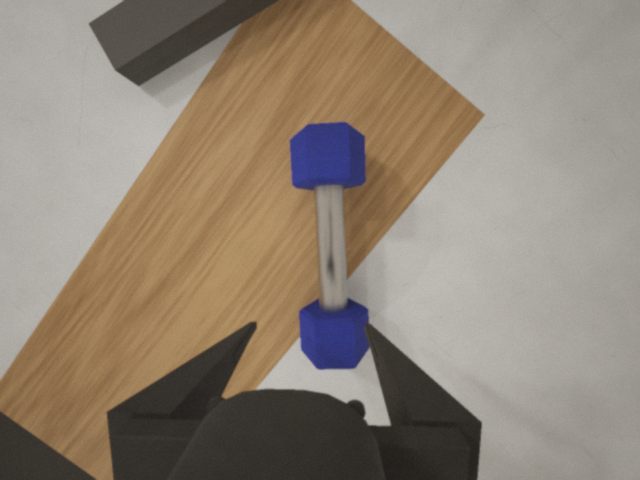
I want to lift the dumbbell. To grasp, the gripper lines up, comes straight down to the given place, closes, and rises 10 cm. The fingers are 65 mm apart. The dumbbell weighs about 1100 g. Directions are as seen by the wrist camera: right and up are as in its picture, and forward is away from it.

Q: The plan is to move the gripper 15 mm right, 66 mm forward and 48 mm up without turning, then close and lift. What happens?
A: It's held firmly, and lifts cleanly.

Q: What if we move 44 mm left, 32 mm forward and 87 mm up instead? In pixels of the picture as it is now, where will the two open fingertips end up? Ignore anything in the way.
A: (209, 192) and (296, 192)

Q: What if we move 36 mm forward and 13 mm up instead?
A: (269, 289) and (355, 290)

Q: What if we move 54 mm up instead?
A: (256, 235) and (364, 235)
